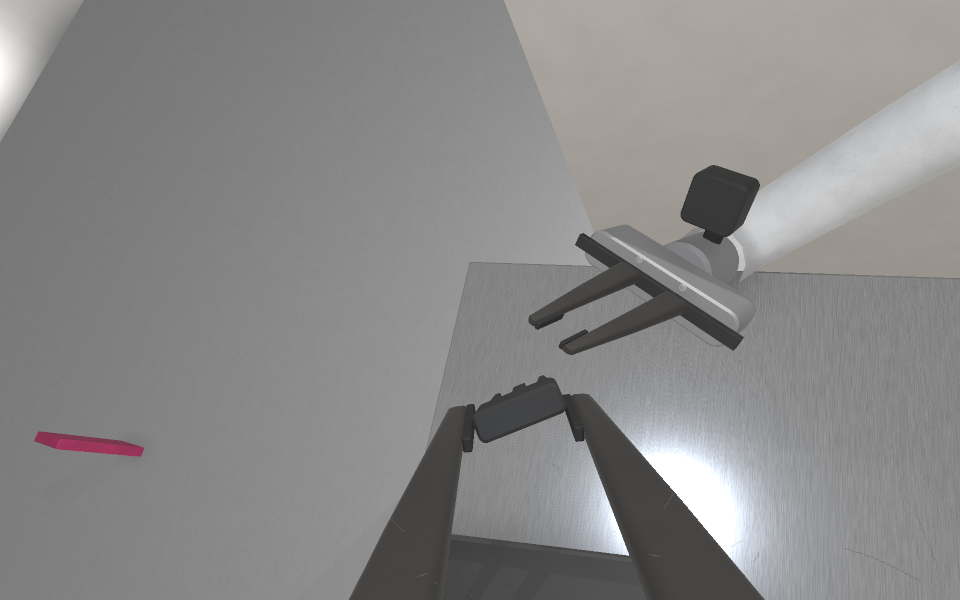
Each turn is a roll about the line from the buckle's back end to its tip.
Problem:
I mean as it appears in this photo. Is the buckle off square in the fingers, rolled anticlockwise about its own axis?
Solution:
yes
